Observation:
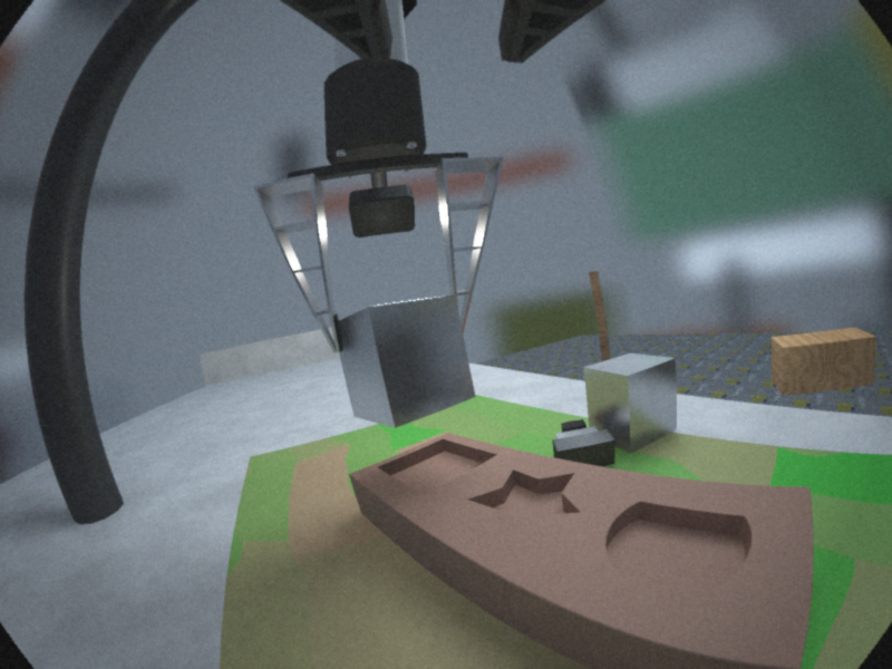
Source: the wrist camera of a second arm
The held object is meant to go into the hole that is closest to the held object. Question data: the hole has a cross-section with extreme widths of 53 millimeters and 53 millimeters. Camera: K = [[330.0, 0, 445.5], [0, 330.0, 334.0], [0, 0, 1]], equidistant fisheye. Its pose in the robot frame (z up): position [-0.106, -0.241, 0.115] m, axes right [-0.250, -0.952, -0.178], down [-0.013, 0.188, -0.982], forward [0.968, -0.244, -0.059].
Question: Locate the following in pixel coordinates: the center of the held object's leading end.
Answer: [412, 408]
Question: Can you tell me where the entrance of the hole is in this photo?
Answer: [435, 462]
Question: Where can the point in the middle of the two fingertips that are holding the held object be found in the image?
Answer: [398, 342]
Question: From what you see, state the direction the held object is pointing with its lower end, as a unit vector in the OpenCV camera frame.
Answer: [0.21, 0.98, 0.02]
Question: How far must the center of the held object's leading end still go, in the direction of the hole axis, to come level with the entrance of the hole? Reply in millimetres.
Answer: 37 mm
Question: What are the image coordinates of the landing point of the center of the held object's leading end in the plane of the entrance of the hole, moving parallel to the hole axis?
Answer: [424, 465]
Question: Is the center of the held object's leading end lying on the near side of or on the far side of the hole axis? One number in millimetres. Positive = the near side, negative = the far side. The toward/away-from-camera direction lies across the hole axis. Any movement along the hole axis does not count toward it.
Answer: 2
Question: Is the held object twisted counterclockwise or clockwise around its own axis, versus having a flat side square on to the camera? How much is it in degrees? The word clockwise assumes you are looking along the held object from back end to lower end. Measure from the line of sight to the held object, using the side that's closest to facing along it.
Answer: counterclockwise, 29.4°
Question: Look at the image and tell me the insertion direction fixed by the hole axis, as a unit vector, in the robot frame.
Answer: [0.00, 0.00, -1.00]
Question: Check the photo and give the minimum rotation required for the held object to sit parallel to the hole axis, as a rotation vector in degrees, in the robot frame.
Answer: [1, -3, 0]
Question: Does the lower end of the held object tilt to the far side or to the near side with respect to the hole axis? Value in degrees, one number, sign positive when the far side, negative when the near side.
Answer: -2.6
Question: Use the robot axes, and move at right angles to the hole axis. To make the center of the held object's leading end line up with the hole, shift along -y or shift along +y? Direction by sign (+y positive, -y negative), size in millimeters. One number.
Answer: -7
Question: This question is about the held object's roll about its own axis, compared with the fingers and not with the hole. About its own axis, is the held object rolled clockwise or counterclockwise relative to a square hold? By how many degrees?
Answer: counterclockwise, 29.6°
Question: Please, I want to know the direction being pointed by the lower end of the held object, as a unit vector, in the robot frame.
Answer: [-0.05, -0.02, -1.00]
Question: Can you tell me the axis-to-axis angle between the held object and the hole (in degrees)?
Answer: 2.9°
